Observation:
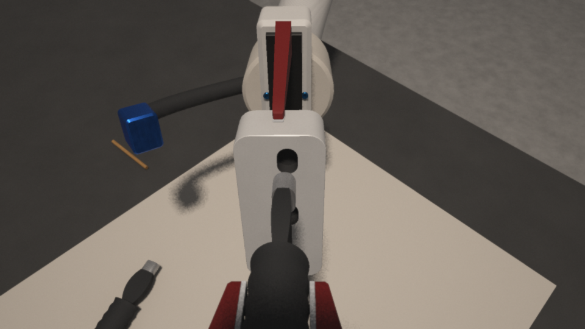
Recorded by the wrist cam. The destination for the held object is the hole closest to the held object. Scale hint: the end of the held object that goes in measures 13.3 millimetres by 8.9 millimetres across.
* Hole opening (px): (287, 161)
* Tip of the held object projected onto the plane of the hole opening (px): (286, 145)
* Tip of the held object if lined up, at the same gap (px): (285, 201)
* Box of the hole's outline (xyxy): [277, 149, 297, 173]
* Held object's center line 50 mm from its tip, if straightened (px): (279, 288)

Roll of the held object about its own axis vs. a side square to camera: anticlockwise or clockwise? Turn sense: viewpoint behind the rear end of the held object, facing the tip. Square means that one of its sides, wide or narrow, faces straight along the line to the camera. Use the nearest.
Anticlockwise

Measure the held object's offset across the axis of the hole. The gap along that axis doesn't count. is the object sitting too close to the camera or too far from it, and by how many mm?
too close to the camera, 8.7 mm

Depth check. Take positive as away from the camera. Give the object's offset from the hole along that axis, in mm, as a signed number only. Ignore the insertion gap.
-8.7
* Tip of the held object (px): (284, 184)

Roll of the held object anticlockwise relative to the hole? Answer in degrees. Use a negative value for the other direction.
0
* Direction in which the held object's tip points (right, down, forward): [0.02, -0.60, 0.80]
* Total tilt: 1 degree
